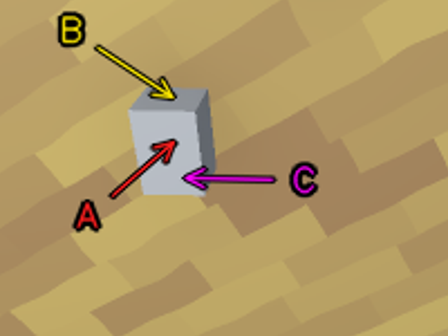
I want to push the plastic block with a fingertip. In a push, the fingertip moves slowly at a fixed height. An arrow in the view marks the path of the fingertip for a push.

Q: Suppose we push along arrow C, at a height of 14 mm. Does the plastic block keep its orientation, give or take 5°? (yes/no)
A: no
